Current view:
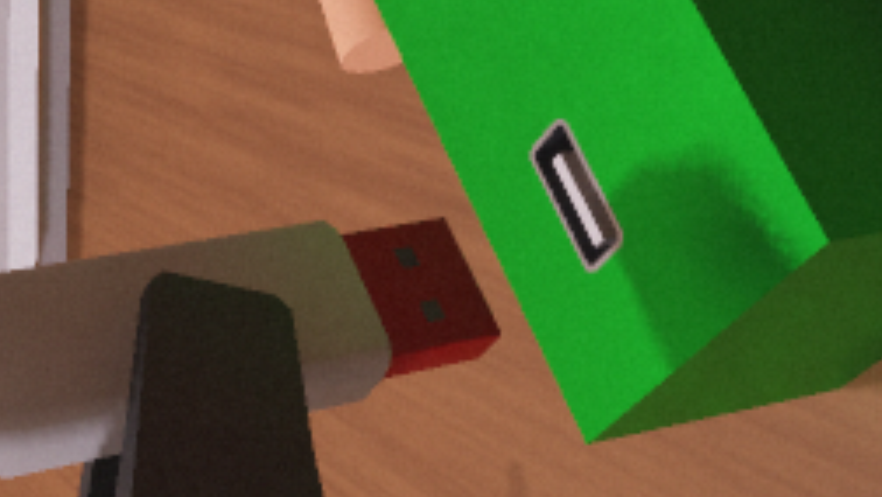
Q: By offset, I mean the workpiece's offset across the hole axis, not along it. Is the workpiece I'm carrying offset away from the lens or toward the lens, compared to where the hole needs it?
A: It's offset toward the lens.
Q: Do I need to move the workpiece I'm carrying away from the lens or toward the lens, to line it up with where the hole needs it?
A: I need to move it away from the lens.
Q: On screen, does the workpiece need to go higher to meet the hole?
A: Yes
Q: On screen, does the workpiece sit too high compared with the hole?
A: No
